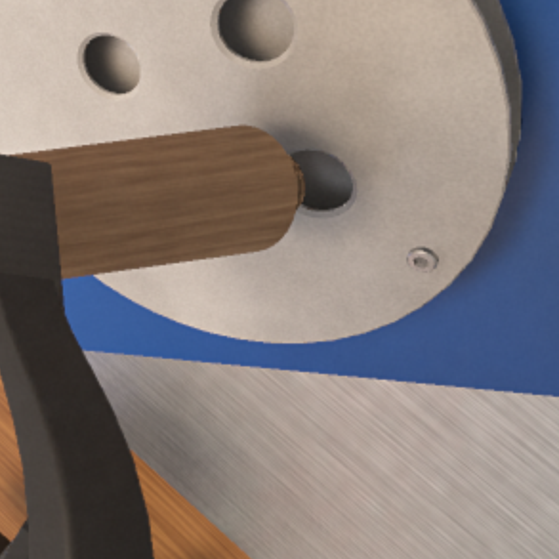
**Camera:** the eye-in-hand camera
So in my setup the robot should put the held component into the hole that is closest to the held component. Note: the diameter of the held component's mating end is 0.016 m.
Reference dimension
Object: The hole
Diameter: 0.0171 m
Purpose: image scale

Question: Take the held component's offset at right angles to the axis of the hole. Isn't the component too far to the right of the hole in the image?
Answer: No
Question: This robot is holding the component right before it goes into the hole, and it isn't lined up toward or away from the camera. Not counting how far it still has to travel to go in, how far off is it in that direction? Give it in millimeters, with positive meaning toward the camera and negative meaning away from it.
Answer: +1.3 mm
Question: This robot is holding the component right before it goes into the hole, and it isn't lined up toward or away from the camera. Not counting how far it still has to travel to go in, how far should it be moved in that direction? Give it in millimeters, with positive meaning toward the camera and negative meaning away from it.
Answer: -1.3 mm
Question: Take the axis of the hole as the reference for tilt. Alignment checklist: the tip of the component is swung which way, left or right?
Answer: right
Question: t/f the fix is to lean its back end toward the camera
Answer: false
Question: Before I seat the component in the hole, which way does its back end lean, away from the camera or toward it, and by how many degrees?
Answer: Toward the camera, by 10.9 degrees.
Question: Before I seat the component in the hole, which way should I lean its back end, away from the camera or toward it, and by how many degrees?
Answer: Away from the camera, by 10.9 degrees.
